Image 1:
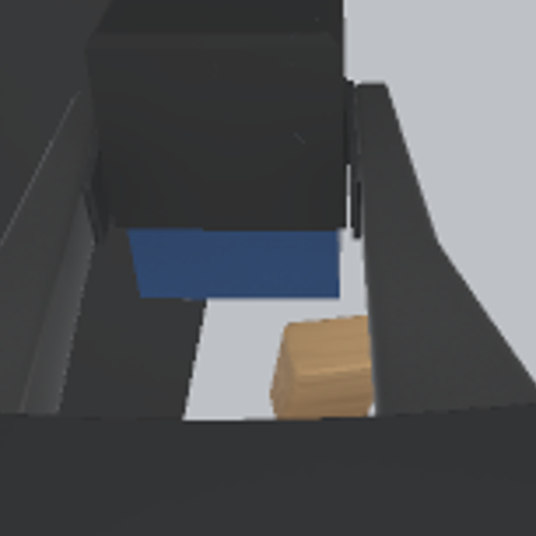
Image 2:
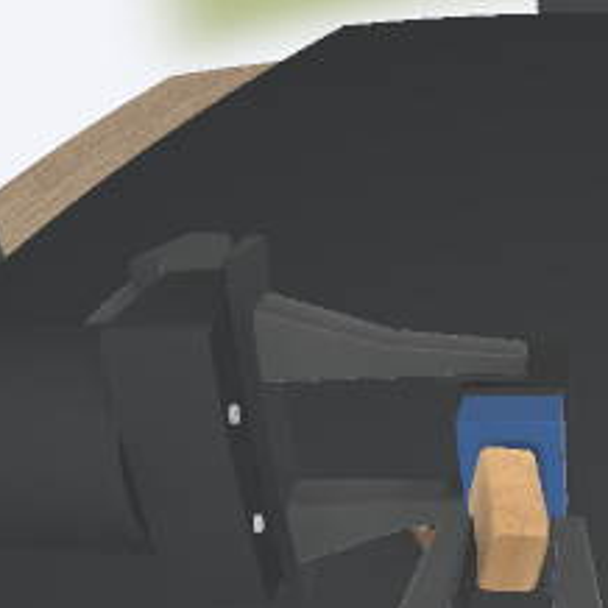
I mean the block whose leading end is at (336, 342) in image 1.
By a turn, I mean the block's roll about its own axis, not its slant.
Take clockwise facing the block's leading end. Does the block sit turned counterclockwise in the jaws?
Yes
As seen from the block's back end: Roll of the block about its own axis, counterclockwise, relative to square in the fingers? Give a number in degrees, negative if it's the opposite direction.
-17.3
